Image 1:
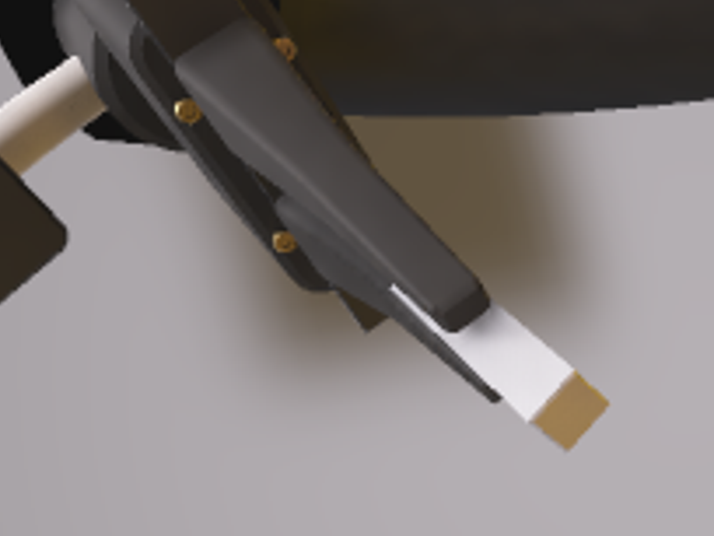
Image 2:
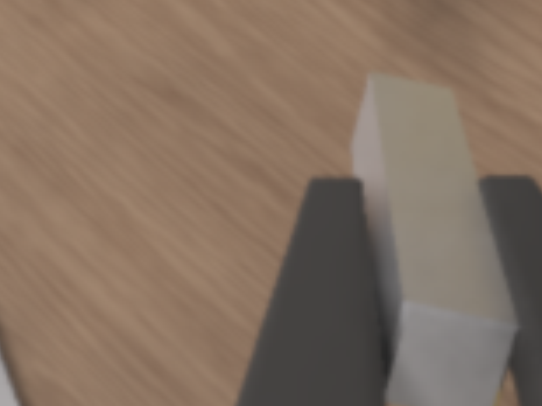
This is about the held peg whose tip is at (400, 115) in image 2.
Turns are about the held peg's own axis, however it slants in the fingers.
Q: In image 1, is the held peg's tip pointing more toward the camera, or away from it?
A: toward
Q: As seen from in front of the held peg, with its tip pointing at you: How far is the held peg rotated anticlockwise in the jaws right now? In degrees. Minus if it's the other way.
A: +14
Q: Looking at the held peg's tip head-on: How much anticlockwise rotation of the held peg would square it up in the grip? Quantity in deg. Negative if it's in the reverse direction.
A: -14
